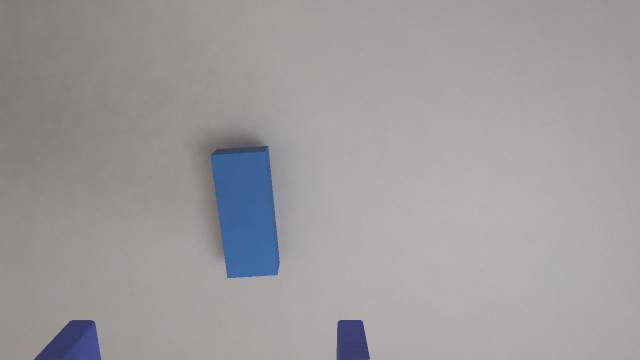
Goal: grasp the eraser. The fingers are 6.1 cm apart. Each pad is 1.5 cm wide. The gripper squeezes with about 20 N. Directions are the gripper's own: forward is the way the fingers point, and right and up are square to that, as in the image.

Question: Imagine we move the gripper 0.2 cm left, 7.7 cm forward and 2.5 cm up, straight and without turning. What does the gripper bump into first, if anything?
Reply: The table
